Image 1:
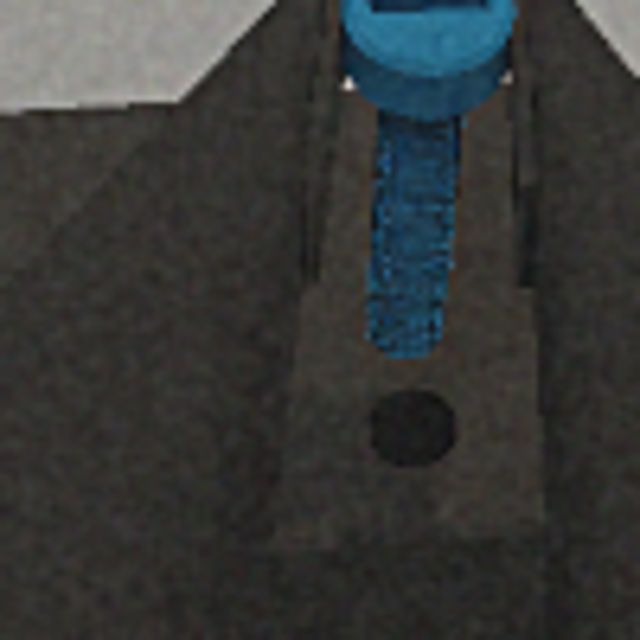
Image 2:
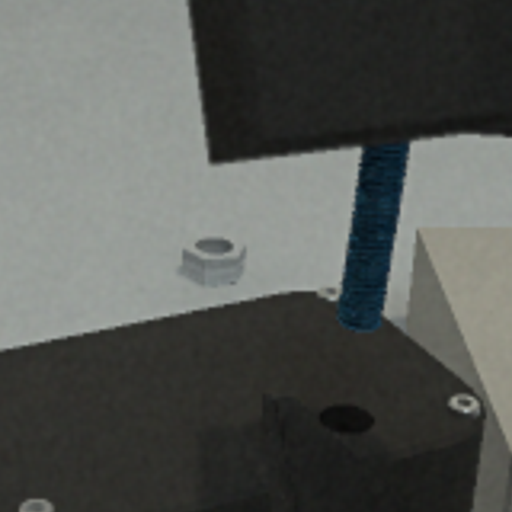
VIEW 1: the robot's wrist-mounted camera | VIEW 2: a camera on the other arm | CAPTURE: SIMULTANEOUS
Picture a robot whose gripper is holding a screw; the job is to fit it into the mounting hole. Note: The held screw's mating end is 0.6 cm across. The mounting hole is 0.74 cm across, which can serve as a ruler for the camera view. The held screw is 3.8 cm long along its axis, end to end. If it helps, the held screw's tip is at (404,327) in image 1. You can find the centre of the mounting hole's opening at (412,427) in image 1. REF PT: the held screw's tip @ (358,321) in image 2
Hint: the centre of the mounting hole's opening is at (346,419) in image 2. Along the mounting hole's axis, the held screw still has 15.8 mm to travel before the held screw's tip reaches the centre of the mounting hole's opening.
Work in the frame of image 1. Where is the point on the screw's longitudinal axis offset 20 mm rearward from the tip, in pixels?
(416,166)

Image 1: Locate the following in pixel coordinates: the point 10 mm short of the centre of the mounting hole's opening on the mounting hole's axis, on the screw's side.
(411,355)

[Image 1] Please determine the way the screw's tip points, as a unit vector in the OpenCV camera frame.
[-0.05, 0.71, 0.71]

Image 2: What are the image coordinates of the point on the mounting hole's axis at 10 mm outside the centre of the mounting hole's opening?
(352,354)

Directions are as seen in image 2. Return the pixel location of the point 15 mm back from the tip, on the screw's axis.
(375,216)

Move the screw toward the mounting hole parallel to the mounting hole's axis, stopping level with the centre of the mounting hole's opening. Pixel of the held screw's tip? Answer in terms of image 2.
(348,425)

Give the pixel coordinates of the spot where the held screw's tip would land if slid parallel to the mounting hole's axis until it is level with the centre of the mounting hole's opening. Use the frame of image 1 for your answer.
(406,444)

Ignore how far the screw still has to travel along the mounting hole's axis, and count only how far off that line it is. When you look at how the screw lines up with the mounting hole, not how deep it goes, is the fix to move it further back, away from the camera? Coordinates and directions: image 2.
Yes

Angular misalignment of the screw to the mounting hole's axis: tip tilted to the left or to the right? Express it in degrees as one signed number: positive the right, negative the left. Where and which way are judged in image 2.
-3

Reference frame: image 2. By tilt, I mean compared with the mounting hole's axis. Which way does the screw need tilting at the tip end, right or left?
Right
